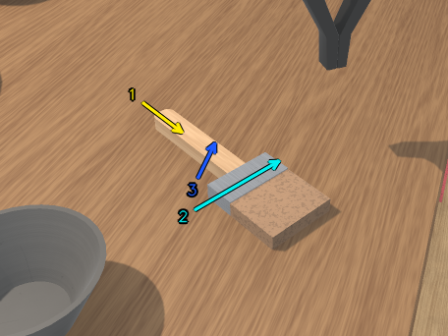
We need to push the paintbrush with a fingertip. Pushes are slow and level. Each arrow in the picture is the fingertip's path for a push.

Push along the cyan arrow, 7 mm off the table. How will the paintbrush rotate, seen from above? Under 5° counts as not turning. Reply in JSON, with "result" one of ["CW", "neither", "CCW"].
{"result": "CCW"}
